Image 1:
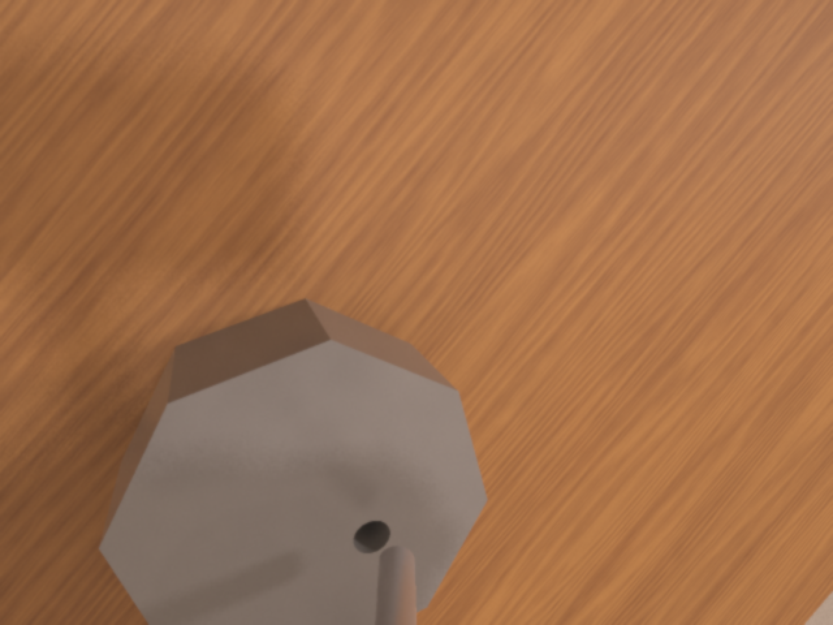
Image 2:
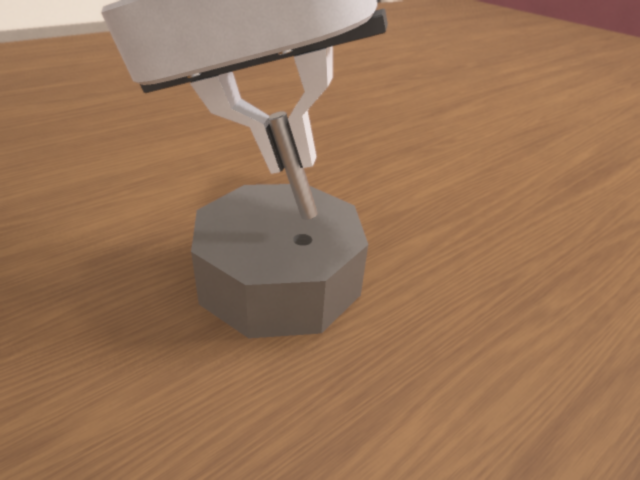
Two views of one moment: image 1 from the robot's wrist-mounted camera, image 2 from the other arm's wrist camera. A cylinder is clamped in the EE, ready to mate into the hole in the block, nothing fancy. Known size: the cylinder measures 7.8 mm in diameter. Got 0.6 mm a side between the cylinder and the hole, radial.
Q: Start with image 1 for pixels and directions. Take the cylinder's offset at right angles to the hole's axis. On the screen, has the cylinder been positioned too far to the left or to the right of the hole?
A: It has been positioned too far to the right.

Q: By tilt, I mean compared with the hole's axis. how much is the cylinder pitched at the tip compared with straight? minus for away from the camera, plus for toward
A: -8°

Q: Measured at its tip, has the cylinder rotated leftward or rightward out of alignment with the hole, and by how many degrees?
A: Rightward, 17°

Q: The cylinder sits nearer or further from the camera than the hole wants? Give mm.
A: Nearer, 1.9 mm.

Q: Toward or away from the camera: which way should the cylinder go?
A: Away from the camera
